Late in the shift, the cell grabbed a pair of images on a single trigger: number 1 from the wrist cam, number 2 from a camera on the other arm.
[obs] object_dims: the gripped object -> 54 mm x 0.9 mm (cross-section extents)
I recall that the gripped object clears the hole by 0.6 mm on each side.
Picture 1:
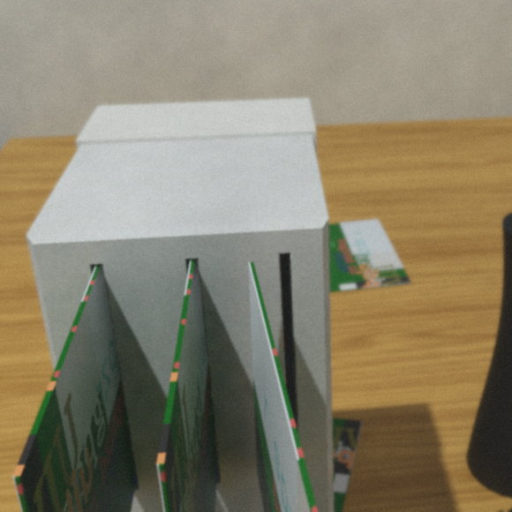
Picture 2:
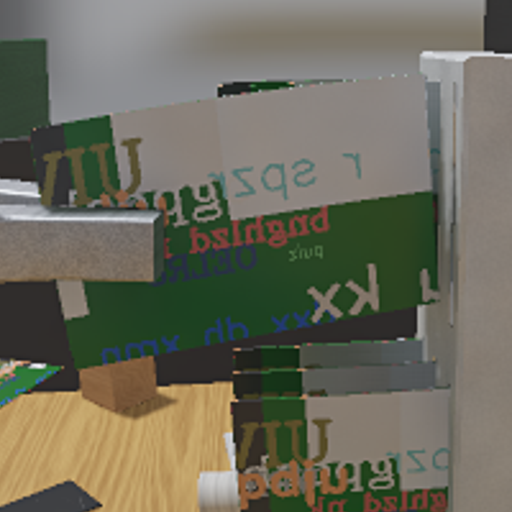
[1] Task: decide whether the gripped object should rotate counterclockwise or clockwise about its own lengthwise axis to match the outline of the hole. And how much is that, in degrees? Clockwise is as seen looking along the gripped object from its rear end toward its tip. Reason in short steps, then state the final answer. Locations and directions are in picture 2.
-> Across its tip, its midline runs from [424, 79] to [438, 296]
Matched to the hole, that would run from [423, 79] to [439, 296]
So it's rolled about 1° clockwise
So: Counterclockwise, 1°
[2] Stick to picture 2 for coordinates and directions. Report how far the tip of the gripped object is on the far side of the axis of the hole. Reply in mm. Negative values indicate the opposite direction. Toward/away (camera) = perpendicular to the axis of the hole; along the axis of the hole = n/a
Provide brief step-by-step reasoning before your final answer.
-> Picture 2: tip at [431, 190], hole at [452, 207]
Picture 1: tip at [255, 375], hole at [290, 373]
Let g be the gap along the axis, d the offset away from picture 2's camera, and s the offset downward in picture 2
s ≈ -3.9 mm
In picture 2 it looks 4.7 mm out along the axis: 0.98 g + 0.21 d = 4.7
In picture 1 it looks -6.9 mm across the axis (right is positive): -0.99 d + 0.17 s = -6.9
Solving: g = 3.4 mm, d = 6.3 mm
So: +6.3
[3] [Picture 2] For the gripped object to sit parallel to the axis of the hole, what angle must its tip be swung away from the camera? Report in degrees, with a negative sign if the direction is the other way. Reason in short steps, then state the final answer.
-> If it were straight, the gripped object would be seen about 79° from end-on
It's seen about 72° from end-on
Its rear end leans 79 - 72 = 7° toward the camera, so its tip points away from the camera
So: -7
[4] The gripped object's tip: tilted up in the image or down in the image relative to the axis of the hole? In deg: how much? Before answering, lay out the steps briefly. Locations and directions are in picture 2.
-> Tip at [431, 190]
50 mm back along its center line: [212, 224]
If it were straight, that would be at [210, 198]
The difference has a component of 25.8 px down in the image
At about 4.55 px/mm, that's 25.8 / 4.55 = 5.7 mm
Its rear end leans asin(5.7 / 50) = 7° that way, so its tip points up in the image
So: Up, 7°
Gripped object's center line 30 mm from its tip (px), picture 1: [281, 500]
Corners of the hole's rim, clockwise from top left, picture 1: [279, 255], [290, 254], [299, 474], [290, 475]
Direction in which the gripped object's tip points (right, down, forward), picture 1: [-0.25, -0.47, 0.84]
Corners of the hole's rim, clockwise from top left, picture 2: [454, 84], [456, 85], [451, 325], [449, 322]
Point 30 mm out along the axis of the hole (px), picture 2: [317, 211]
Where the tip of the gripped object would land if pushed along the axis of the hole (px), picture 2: [446, 190]
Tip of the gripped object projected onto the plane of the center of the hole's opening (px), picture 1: [255, 364]
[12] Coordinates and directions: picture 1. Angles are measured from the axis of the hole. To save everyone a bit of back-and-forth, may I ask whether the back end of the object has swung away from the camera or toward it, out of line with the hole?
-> Away
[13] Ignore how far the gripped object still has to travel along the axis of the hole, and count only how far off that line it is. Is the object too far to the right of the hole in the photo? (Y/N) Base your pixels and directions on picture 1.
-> N
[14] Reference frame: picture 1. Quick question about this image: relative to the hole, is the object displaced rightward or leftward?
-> It's displaced leftward.
